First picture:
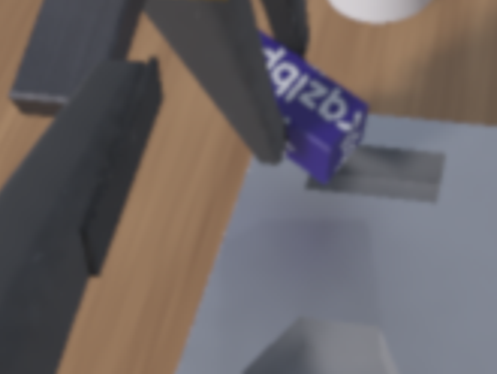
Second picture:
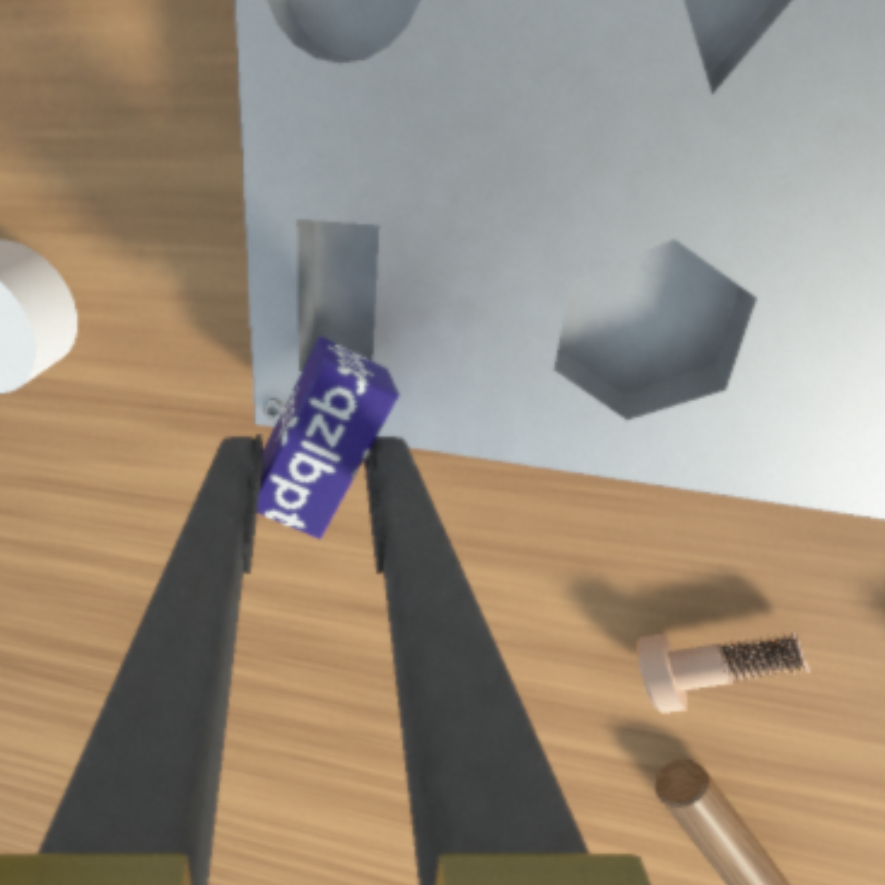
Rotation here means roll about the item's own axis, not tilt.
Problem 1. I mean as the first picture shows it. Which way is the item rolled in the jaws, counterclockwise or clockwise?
Clockwise
